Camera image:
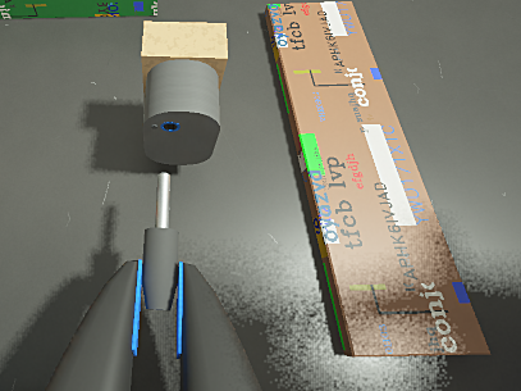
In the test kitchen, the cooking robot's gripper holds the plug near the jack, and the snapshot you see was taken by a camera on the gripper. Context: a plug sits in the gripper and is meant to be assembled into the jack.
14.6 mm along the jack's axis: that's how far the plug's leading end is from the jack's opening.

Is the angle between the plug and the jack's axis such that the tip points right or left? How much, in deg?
0 degrees
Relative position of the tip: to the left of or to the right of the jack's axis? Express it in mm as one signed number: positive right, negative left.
-1
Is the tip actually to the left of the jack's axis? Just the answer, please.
Yes
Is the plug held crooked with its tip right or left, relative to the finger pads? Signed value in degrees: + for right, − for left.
0
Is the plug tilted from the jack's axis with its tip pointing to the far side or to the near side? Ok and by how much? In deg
0 degrees
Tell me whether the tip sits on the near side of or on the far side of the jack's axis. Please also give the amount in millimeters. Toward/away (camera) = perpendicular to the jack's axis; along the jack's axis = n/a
4 mm to the far side
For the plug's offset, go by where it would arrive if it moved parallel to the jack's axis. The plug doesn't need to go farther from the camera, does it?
No, it doesn't.
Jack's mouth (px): (170, 126)
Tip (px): (164, 174)
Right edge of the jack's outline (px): (177, 127)
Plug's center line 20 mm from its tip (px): (161, 238)
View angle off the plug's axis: 69 degrees
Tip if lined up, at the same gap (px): (168, 168)
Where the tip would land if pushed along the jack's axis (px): (165, 133)
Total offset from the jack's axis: 5 mm
